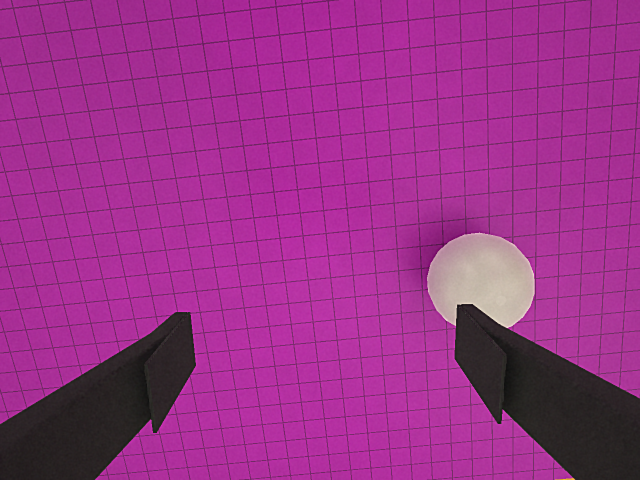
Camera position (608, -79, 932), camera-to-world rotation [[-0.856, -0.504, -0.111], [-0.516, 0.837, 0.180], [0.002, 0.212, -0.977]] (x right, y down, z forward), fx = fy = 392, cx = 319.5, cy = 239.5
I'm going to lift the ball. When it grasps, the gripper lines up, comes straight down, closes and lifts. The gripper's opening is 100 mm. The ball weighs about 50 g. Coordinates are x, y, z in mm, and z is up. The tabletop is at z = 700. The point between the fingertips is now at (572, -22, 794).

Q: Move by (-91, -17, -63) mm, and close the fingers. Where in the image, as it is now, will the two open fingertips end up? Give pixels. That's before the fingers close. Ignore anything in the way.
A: (389, 341) and (569, 336)

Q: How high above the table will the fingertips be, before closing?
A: 31 mm

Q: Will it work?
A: No
